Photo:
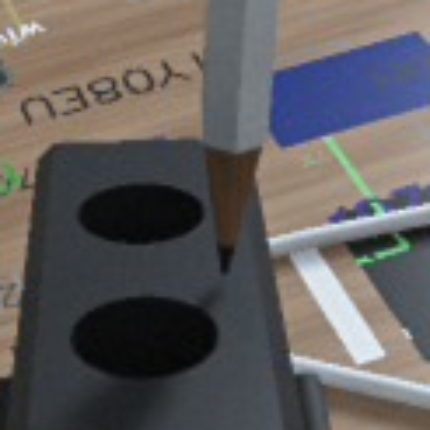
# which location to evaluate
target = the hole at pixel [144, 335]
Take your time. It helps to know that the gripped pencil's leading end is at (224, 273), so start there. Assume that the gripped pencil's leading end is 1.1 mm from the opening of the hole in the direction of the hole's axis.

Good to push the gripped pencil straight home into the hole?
Not yet. Swing the gripped pencil's tail end 2° to the left and 3° away from the viewer, pivoting on its leading end. Move the gripped pencil 8.4 mm to the left and 10.4 mm toward the viewer. Then push it straight in.
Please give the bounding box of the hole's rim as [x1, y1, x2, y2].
[70, 296, 219, 378]
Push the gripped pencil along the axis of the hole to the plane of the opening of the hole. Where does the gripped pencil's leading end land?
(224, 281)
